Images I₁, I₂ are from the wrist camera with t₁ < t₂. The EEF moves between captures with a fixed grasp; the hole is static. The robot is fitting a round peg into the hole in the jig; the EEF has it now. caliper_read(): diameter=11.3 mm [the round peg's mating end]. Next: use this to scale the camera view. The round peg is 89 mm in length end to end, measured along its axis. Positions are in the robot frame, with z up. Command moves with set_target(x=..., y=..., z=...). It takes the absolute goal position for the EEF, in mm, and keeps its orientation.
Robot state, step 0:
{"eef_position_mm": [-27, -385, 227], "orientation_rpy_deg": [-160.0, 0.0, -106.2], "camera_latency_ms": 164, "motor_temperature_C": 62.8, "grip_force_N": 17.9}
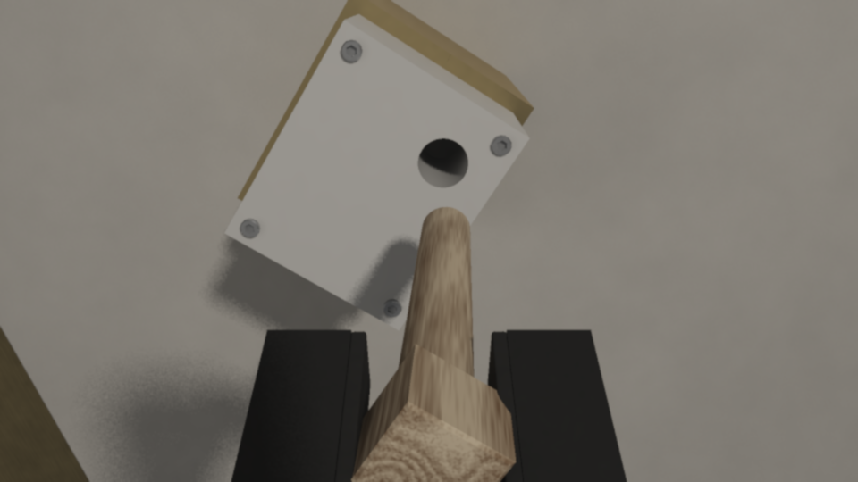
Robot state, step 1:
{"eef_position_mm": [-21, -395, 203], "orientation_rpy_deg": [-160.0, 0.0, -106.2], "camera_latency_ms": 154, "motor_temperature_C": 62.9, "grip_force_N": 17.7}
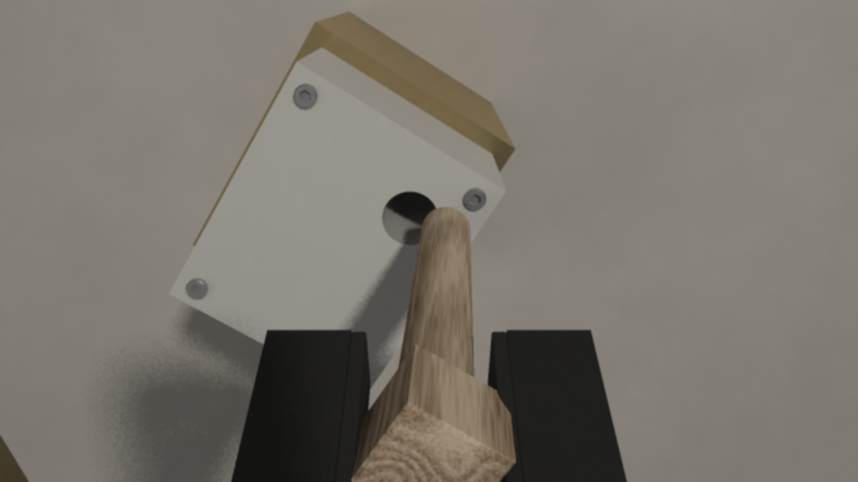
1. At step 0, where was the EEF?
[-27, -385, 227]
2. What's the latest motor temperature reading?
62.9 C
